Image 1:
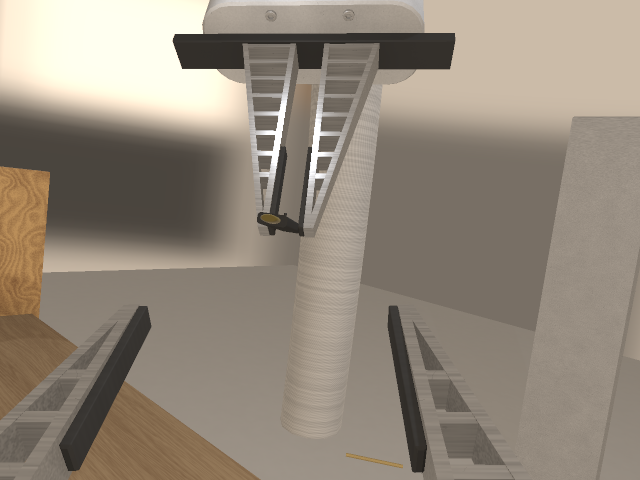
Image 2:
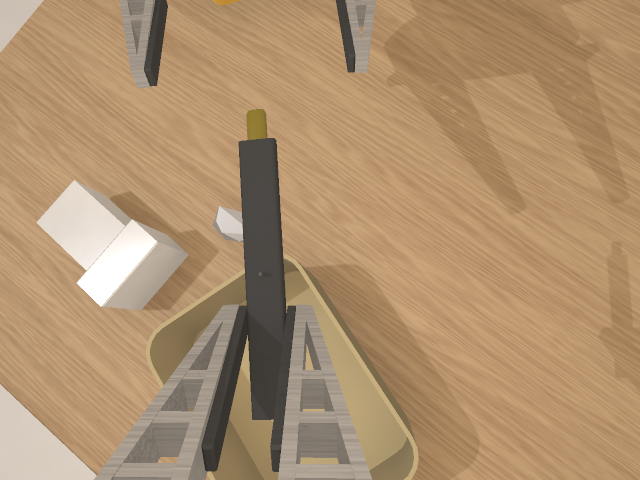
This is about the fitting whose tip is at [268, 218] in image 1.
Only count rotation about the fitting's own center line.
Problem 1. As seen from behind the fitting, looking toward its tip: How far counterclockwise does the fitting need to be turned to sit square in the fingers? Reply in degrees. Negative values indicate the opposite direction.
-6.6
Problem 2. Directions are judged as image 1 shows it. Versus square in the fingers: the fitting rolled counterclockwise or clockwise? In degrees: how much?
6.6° clockwise
